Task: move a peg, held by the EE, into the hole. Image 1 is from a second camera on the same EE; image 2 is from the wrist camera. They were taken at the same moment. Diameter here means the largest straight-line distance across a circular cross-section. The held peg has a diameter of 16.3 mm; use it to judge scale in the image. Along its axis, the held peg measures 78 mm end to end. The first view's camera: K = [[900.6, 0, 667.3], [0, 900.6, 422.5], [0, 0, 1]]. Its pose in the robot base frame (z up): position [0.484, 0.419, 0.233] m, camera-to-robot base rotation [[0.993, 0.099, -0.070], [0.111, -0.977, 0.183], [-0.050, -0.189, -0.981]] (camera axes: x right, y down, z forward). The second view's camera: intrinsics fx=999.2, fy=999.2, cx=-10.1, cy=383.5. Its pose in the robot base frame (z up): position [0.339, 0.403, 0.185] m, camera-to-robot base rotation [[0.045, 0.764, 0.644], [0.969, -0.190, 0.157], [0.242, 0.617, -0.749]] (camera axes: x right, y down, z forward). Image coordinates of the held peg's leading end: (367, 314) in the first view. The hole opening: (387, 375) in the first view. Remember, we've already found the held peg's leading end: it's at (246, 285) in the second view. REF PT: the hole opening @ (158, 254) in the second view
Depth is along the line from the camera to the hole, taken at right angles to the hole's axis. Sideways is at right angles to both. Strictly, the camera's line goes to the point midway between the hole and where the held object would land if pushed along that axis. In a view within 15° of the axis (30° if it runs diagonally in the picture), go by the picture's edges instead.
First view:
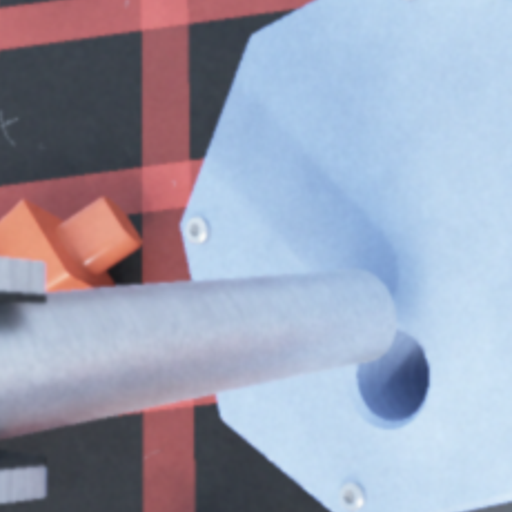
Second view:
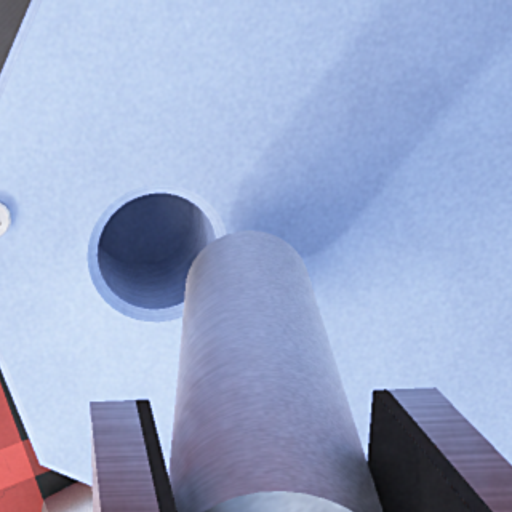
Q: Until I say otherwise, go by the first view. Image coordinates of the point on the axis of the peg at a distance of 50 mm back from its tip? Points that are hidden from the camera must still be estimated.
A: (95, 353)
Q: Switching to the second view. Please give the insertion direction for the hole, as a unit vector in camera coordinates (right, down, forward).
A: [0.05, -0.37, 0.93]
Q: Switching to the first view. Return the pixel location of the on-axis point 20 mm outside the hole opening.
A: (306, 376)
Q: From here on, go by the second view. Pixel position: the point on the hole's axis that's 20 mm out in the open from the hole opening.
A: (174, 293)
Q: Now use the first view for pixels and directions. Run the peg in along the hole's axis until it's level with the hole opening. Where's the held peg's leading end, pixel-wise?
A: (400, 317)
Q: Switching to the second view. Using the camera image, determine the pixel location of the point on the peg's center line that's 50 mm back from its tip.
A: (261, 438)
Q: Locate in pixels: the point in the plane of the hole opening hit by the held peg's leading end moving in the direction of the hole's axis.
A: (234, 268)
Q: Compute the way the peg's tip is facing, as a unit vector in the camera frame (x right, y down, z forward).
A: [0.20, -0.37, 0.91]
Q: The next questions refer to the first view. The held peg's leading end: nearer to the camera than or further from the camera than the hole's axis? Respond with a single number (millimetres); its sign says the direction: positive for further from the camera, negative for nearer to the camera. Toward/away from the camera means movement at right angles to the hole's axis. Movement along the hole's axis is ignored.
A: -3
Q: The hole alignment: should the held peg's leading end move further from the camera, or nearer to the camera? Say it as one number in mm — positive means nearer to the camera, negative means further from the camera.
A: -3
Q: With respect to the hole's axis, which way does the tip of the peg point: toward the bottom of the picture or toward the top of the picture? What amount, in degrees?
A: up, 9 degrees
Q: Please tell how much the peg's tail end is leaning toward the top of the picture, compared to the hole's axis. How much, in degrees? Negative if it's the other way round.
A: -9
